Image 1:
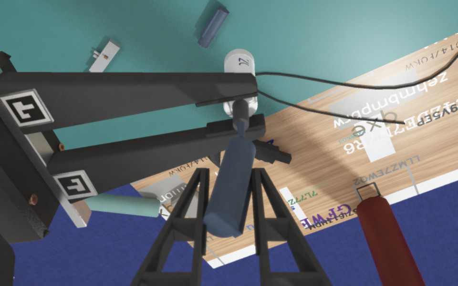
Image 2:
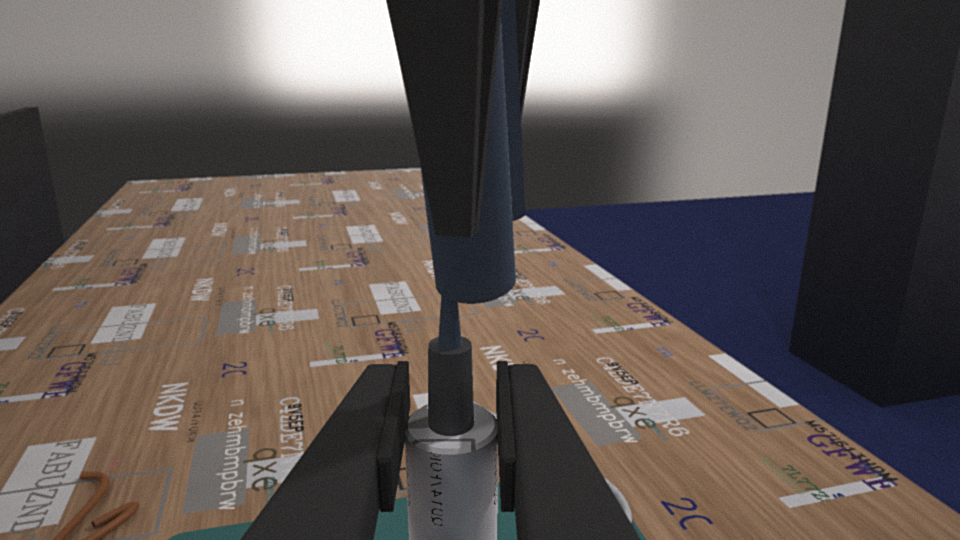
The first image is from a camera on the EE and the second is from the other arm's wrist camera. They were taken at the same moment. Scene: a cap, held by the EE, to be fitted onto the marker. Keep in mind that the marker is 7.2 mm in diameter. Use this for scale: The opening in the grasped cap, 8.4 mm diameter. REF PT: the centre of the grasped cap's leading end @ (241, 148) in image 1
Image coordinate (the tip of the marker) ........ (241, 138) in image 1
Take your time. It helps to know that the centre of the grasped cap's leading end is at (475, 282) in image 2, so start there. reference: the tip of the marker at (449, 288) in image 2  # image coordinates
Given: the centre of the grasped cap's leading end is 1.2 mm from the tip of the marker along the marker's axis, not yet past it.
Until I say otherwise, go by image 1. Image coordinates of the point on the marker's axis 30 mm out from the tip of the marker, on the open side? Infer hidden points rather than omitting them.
(242, 194)

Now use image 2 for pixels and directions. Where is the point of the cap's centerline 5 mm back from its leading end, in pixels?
(472, 252)

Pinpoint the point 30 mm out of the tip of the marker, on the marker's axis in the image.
(445, 73)

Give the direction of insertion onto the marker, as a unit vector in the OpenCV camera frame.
[0.00, 0.94, 0.35]

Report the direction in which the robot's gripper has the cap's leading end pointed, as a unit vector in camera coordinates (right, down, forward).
[0.08, 0.86, 0.50]

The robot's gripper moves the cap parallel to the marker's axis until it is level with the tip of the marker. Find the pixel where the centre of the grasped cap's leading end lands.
(475, 290)

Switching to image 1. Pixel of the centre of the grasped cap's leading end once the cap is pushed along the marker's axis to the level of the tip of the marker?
(241, 146)

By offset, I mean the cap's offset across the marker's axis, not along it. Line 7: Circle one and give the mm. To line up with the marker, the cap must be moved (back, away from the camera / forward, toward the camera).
Forward, toward the camera, 4.0 mm

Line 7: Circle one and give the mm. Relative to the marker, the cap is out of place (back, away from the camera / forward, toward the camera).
Back, away from the camera, 4.0 mm

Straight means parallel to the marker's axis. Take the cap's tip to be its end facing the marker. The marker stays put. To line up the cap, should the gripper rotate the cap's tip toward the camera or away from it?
Rotate the tip 3° toward the camera.

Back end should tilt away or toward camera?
away

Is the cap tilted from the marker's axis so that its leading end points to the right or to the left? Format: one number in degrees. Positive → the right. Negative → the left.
+10

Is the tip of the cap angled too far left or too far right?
Too far right

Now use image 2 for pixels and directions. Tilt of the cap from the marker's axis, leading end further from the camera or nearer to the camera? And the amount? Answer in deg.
further, 9 deg

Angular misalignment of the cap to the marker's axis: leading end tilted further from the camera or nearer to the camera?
further
